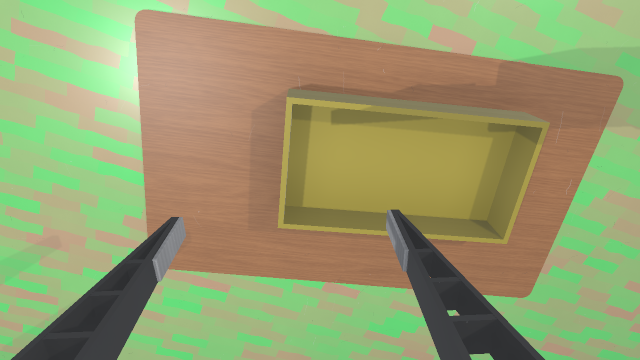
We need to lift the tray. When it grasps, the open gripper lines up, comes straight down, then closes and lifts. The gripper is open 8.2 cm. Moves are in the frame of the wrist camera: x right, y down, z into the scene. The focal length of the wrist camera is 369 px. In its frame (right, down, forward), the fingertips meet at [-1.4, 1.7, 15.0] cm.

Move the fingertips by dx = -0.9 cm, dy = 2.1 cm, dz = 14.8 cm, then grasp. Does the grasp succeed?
No.
